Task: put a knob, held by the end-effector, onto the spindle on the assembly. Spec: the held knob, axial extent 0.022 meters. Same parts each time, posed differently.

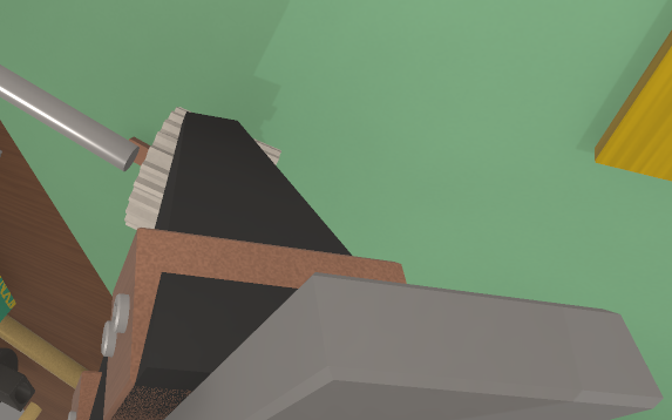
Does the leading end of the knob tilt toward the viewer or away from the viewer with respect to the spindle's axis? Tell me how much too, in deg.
0 degrees

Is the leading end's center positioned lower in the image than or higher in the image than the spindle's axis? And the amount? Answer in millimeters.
higher, 1.1 mm

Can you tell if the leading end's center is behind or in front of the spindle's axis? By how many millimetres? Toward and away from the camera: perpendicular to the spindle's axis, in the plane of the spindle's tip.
in front, 4.0 mm
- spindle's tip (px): (131,159)

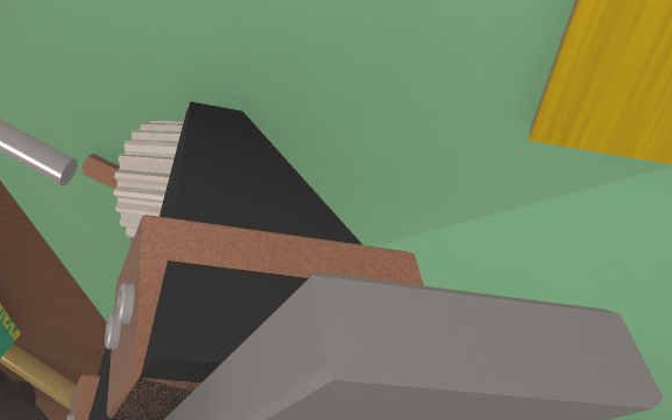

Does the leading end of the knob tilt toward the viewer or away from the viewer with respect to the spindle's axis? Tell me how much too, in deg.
away, 22 degrees

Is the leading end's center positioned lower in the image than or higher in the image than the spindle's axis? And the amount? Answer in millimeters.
higher, 6.4 mm

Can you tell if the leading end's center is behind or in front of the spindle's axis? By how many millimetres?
behind, 4.6 mm
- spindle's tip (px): (68,172)

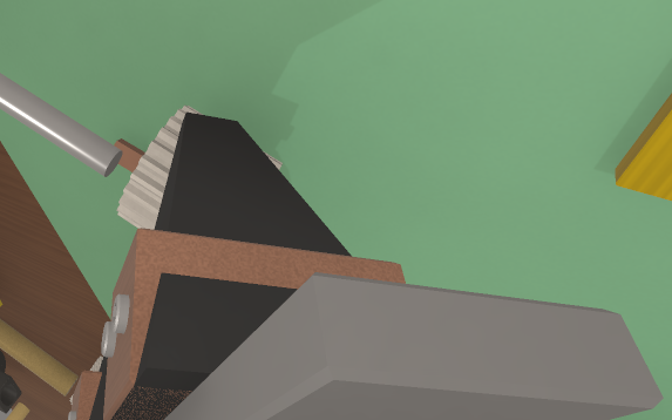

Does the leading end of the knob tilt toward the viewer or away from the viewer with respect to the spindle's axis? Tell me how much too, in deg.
0 degrees

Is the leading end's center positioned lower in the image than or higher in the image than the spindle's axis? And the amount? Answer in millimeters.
higher, 4.9 mm

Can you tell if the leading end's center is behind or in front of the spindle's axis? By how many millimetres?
behind, 3.8 mm
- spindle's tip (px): (113,163)

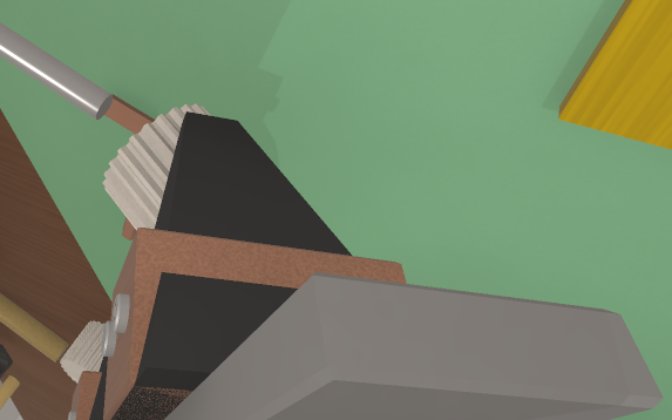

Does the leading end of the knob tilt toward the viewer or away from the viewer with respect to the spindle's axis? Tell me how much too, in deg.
away, 14 degrees

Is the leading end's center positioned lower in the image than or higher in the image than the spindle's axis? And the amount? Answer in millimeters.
lower, 1.7 mm

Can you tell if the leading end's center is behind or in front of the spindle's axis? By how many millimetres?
in front, 1.3 mm
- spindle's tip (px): (104,107)

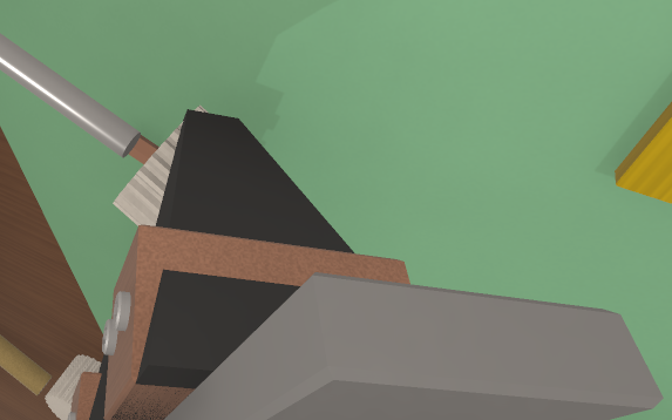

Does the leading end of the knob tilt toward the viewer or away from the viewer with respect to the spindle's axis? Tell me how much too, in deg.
toward, 6 degrees

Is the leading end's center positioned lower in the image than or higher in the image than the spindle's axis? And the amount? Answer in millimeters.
higher, 1.4 mm

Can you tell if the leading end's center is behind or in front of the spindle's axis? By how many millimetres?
behind, 1.1 mm
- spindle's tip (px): (131,145)

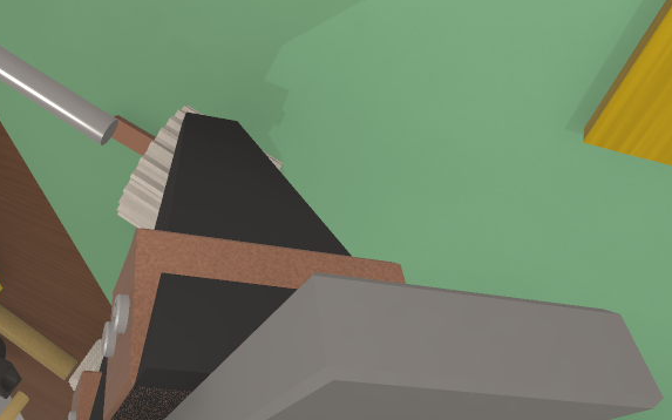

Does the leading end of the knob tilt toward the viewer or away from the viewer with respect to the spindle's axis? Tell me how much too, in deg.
0 degrees

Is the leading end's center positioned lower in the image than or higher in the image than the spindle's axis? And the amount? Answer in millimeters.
0.0 mm

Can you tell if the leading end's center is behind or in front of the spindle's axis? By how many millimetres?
0.0 mm
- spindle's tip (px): (109,132)

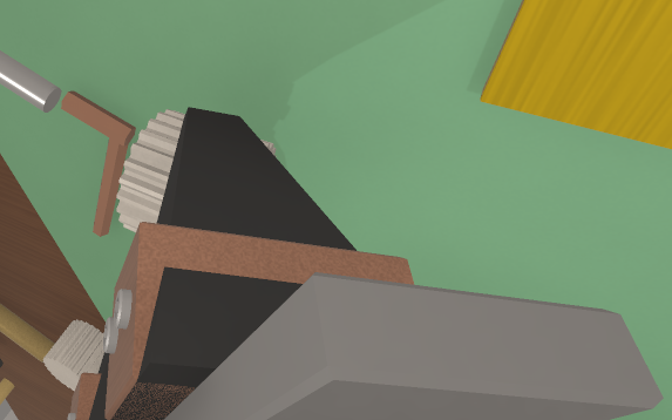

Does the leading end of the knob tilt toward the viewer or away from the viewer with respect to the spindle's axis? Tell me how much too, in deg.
away, 14 degrees

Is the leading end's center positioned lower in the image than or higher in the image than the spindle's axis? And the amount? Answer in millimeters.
lower, 1.1 mm

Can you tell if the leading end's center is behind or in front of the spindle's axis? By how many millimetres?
in front, 1.0 mm
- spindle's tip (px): (52,100)
